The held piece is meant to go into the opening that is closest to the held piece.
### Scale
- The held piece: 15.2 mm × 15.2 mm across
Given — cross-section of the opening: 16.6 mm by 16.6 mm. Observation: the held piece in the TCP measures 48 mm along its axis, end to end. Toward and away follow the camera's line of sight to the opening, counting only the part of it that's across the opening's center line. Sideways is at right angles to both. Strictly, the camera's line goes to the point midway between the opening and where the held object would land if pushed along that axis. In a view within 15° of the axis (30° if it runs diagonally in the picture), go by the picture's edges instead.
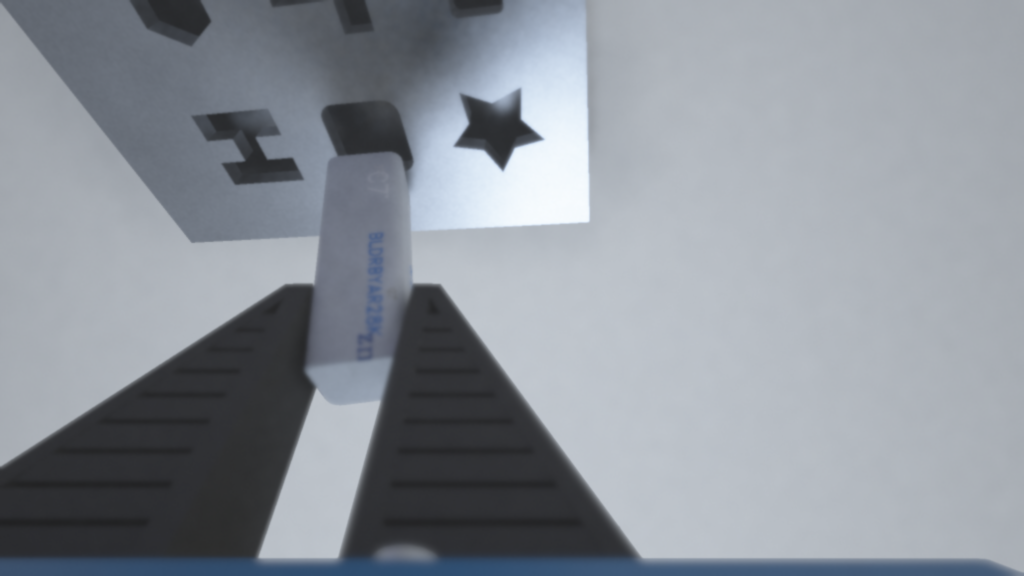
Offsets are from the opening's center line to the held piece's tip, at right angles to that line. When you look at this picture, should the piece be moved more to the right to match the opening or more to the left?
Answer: left
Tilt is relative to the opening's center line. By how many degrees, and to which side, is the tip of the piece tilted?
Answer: 14° to the left
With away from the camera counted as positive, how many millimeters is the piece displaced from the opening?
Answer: 7 mm
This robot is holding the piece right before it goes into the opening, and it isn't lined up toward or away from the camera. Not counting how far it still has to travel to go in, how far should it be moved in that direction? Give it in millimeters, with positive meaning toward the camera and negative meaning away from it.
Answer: +7 mm
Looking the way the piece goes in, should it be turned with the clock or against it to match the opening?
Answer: Against it
